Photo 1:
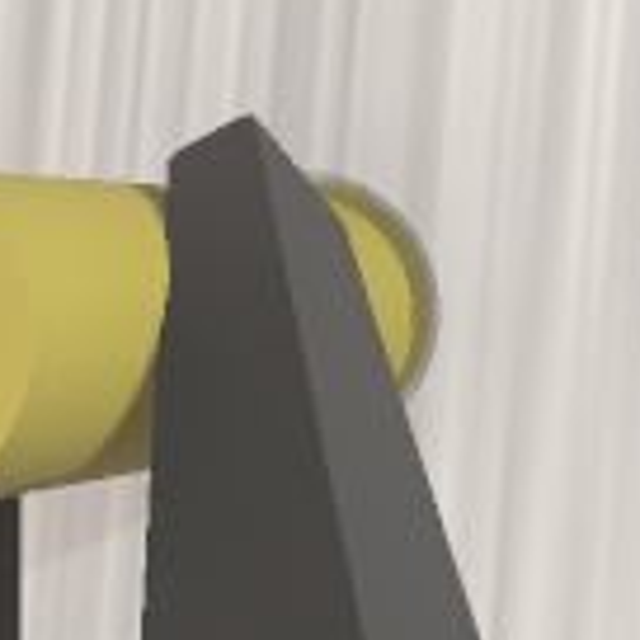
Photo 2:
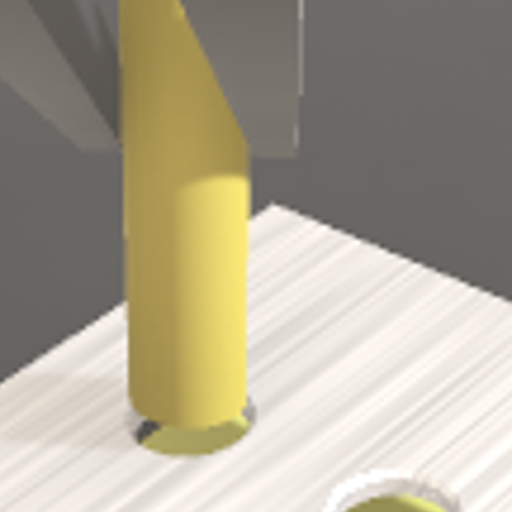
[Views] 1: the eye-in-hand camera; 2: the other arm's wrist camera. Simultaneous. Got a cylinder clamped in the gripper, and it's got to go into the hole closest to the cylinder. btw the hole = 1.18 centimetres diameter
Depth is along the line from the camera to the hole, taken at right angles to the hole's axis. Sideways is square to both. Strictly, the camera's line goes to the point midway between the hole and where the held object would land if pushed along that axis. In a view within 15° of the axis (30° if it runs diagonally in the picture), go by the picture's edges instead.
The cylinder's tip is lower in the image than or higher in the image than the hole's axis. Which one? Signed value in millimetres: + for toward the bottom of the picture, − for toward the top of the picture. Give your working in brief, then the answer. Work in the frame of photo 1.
Leading end at (297, 317), hole at (310, 307)
Gap along the axis ≈ 2.3 mm
Pushed straight in, it lands at (311, 309)
Its miss has a component of 2.7 px toward the bottom of the picture
Scale that way ≈ 21.05 px/mm
Offset = 2.7 / 21.05 = 0.1 mm
Final answer: 0.1
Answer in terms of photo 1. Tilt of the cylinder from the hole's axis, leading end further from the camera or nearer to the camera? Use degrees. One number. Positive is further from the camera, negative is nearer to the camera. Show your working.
Leading end at (297, 317)
30 mm back along its center line: (88, 328)
If it were straight, that would be at (68, 437)
The difference has a component of 61.0 px nearer to the camera
At about 24.04 px/mm, that's 61.0 / 24.04 = 2.5 mm
Its back end leans asin(2.5 / 30) = 5° that way, so its leading end points further from the camera
Final answer: 5
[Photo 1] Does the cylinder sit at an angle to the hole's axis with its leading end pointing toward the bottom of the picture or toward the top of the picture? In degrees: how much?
6° down
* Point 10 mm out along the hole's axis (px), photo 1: (246, 341)
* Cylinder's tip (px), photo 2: (187, 398)
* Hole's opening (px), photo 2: (190, 416)
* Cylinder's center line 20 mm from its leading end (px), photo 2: (186, 206)
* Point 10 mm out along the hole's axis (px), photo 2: (179, 330)
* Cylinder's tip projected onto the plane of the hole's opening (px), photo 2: (190, 417)
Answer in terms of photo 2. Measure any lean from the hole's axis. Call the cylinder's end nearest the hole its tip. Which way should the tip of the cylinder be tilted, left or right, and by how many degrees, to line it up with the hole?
Right, 6 degrees
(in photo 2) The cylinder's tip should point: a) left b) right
b
